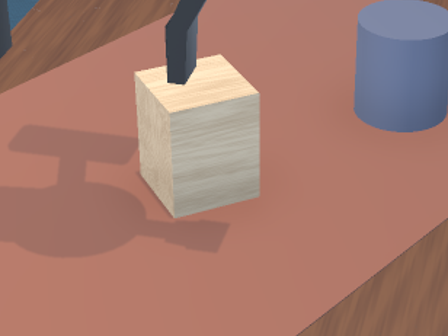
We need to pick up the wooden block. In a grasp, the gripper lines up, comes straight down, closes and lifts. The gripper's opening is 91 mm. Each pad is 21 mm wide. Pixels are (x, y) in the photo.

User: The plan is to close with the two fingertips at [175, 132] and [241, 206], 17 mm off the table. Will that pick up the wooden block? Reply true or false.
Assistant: true
